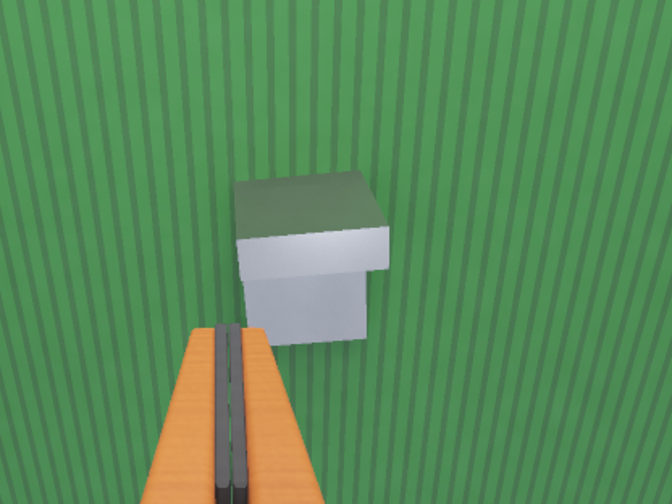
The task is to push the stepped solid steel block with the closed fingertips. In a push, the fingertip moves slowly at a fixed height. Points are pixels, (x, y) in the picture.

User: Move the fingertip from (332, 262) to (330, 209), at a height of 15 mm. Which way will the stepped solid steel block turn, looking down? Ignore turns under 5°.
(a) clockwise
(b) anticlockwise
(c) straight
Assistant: b
